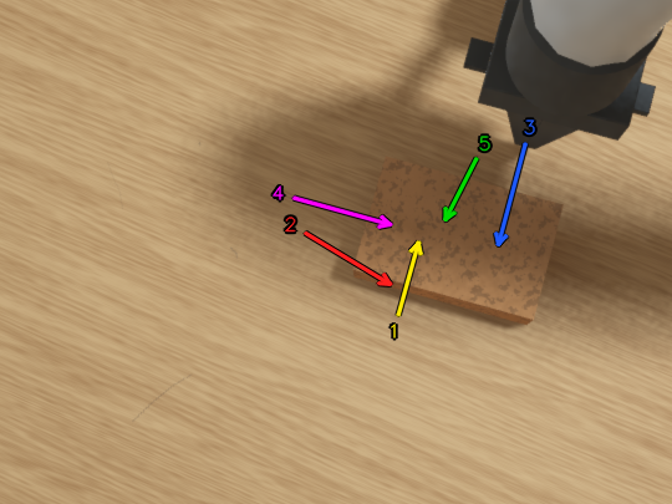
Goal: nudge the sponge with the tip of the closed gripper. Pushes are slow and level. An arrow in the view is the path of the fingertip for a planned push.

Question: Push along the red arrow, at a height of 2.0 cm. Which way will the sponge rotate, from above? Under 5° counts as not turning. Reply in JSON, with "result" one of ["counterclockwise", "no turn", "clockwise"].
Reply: {"result": "counterclockwise"}
